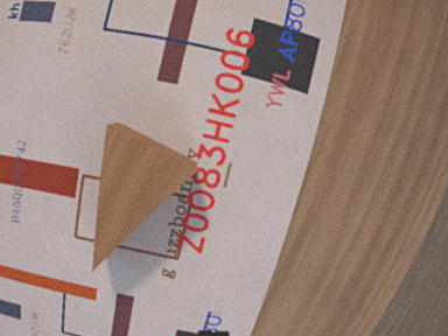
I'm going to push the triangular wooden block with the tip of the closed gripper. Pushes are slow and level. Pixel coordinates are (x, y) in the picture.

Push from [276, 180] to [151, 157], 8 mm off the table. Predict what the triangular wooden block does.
It slides, and turns counterclockwise by about 25° (seen from above).
